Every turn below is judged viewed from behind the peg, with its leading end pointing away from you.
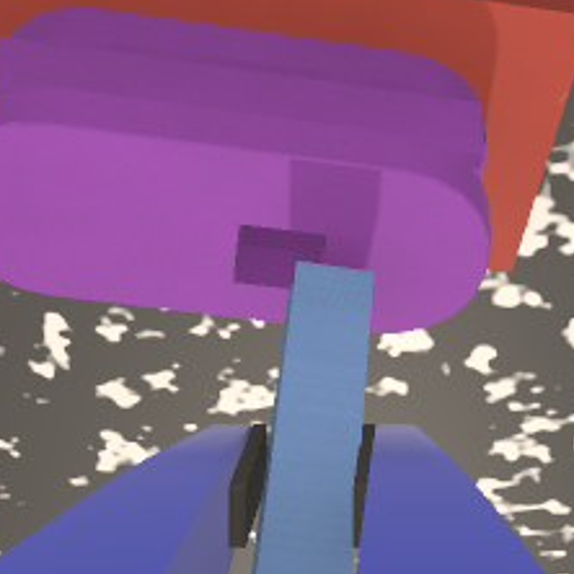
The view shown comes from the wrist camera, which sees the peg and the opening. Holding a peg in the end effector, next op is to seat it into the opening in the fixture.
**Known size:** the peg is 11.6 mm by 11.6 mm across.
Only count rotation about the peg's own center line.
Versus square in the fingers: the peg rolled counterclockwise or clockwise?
clockwise
